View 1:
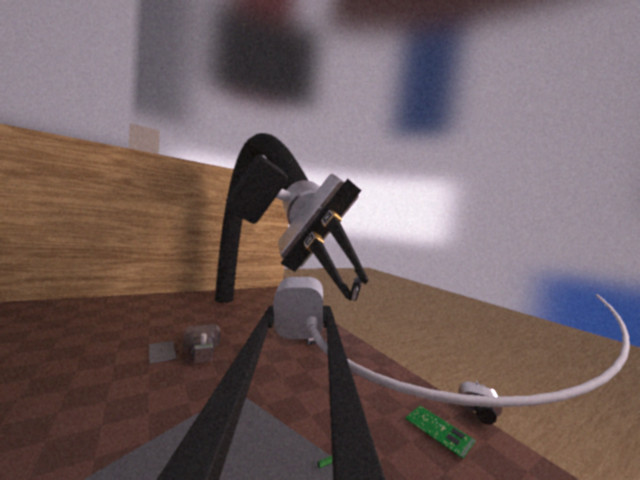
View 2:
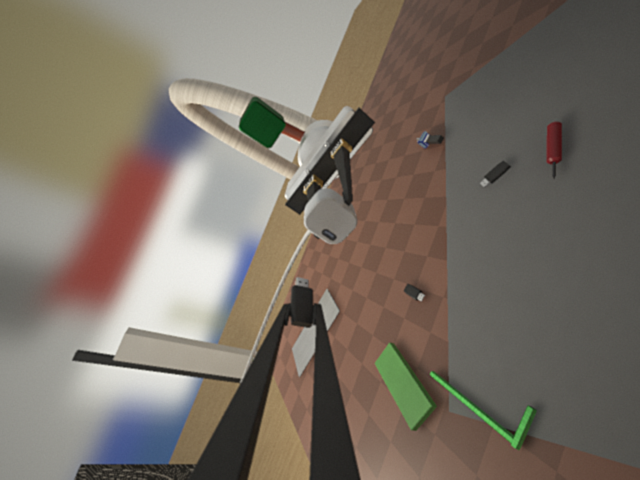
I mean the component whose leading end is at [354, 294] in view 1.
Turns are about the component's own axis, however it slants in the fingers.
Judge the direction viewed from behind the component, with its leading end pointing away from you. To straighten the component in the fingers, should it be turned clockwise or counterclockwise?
Counterclockwise
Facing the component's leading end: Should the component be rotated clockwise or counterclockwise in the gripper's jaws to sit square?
Clockwise
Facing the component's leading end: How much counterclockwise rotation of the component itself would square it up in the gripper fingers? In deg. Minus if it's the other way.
-24
